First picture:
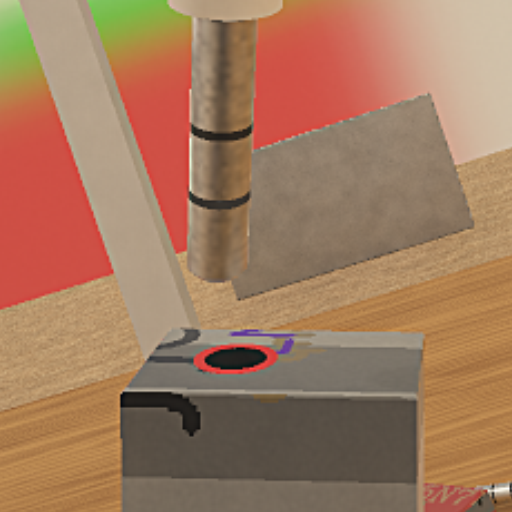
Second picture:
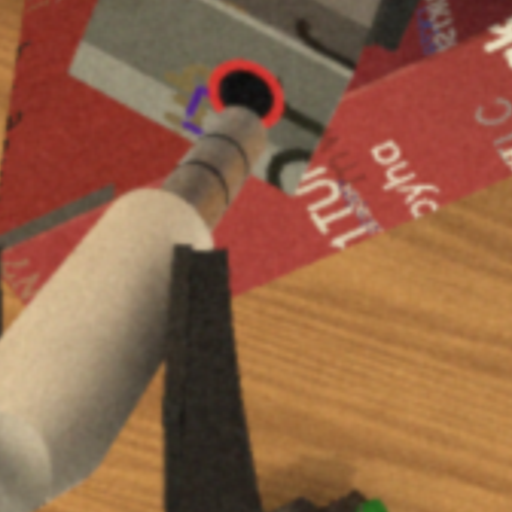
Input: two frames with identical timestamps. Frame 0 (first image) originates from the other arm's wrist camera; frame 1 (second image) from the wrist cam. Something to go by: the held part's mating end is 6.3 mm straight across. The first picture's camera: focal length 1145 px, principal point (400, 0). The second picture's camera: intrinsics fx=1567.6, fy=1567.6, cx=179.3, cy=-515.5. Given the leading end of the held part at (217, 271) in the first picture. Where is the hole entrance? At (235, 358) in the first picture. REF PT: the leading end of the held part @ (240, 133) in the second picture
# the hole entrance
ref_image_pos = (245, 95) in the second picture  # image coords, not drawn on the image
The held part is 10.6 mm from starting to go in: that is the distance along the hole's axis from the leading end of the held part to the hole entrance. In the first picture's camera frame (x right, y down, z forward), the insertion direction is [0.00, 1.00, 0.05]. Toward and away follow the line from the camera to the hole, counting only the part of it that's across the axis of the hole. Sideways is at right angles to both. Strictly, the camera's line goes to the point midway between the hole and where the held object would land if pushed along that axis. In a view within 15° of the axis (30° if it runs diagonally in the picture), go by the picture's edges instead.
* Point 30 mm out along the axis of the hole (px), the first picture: (233, 85)
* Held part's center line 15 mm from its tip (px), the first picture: (221, 142)
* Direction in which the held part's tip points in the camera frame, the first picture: [-0.08, 0.95, 0.29]
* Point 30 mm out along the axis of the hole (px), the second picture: (164, 273)
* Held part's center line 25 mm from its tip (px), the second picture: (172, 228)
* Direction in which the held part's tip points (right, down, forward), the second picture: [0.29, 0.04, 0.95]
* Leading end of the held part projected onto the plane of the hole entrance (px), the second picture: (265, 77)
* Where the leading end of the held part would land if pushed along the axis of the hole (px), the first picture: (218, 370)
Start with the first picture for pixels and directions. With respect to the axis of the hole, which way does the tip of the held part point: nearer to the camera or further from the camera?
Further
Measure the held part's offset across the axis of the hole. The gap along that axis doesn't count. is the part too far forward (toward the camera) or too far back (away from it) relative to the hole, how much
too far forward, 3.1 mm
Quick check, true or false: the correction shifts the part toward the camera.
False
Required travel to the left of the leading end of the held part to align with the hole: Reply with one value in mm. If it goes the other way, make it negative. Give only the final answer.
-1.9
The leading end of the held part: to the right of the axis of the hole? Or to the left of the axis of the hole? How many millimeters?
1.9 mm left
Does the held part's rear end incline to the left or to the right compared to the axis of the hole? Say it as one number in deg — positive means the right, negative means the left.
2
